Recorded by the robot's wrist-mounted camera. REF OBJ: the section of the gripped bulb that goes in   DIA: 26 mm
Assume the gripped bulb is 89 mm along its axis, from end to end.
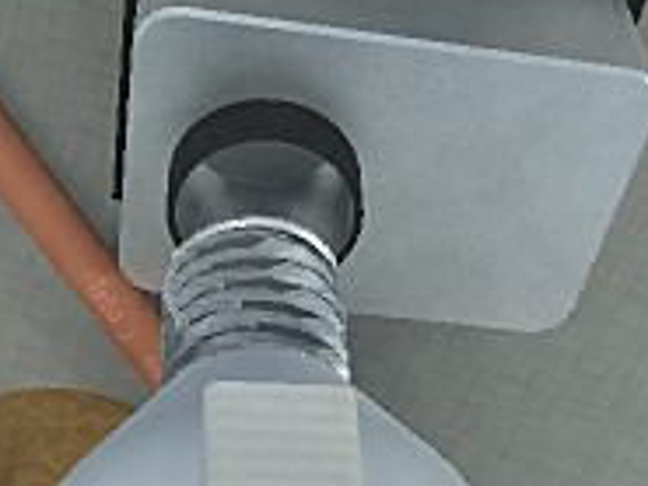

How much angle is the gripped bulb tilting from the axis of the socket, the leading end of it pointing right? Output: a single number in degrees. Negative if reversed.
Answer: -1.3
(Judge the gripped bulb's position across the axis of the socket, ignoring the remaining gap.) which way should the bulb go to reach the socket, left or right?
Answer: right
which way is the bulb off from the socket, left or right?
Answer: left
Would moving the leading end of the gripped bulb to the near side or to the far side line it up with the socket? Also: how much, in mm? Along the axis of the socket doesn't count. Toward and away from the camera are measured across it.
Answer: 0.4 mm to the near side
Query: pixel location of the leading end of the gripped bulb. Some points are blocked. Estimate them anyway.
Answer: (252, 279)
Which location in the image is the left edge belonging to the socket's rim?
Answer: (175, 216)
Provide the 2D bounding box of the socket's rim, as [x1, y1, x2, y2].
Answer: [175, 140, 354, 285]
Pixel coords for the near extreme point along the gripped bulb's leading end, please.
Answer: (252, 215)
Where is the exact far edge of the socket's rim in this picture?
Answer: (265, 285)
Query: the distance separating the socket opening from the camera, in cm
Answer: 19.2 cm
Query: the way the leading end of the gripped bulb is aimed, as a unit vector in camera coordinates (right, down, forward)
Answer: [-0.05, -0.78, 0.62]
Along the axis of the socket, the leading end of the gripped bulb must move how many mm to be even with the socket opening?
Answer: 14.0 mm
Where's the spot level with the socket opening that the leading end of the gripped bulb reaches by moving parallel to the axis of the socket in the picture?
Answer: (253, 218)
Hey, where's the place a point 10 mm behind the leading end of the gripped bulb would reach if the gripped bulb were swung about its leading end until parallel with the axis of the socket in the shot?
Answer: (252, 326)
